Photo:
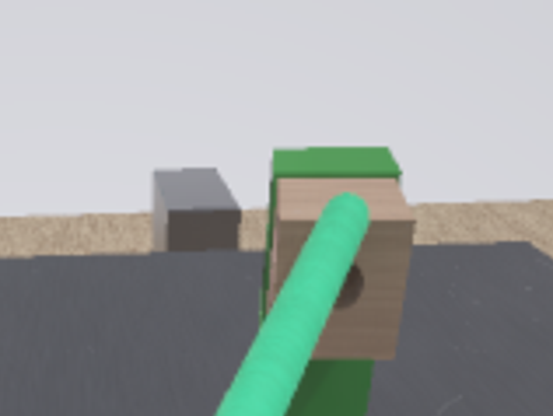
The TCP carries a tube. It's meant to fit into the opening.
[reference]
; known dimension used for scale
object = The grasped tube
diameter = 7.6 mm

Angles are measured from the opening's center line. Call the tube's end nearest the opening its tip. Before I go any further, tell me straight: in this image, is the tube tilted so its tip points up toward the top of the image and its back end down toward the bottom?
Yes

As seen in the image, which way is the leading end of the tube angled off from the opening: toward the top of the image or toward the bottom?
top

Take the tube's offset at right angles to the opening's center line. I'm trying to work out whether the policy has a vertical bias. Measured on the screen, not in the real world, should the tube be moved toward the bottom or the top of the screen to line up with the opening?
Bottom

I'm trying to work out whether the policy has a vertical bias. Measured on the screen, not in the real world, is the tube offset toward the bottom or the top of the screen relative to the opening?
Top

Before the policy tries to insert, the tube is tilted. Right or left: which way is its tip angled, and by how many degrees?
Right, 12 degrees

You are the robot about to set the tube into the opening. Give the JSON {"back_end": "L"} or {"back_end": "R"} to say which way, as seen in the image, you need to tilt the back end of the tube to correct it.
{"back_end": "R"}

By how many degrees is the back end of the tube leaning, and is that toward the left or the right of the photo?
12°, toward the left.
